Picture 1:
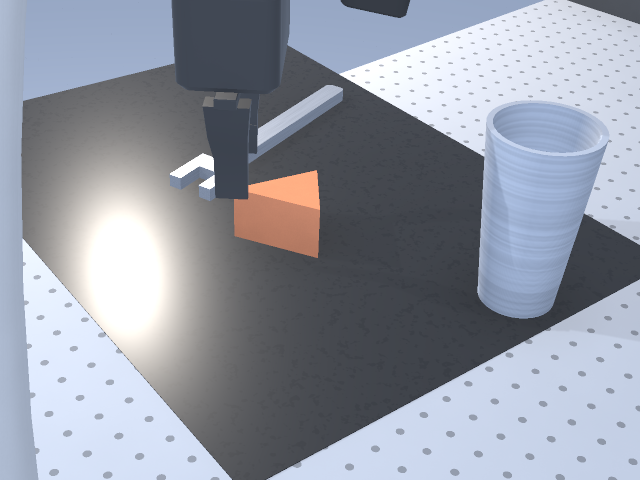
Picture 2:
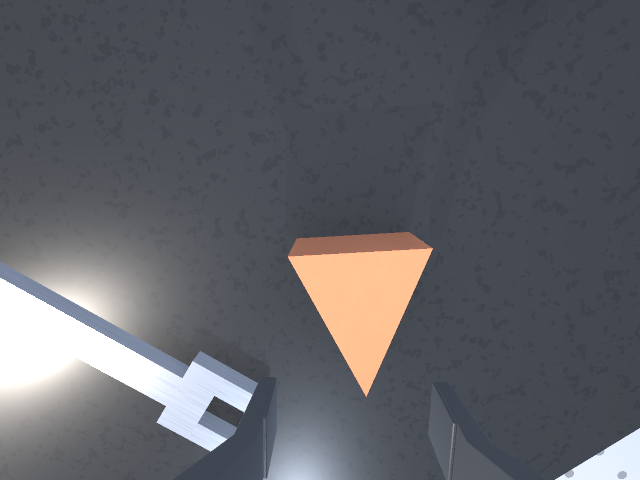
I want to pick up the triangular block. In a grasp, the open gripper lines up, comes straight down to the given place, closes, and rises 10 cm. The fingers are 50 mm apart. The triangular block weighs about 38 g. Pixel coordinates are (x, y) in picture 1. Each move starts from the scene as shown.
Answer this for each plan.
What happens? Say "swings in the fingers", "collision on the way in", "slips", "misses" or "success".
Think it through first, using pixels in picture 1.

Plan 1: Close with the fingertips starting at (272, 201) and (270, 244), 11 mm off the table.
Way in: clear.
The fingers overlap it by 23 mm from their tips.
Width at the pads: 28 mm
Once gripped, the pads press on it about 25° from head-on.
Weight: about 38 g
Center of mass: (289, 213), 11 mm horizontally from the middle of where it's gripped
The pads can hold that.
Answer: success

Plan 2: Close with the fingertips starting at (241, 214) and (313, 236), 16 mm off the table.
Way in: a finger hits the triangular block at (319, 206).
Answer: collision on the way in

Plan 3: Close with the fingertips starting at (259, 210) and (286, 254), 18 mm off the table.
Way in: a finger hits the triangular block at (244, 189).
Answer: collision on the way in
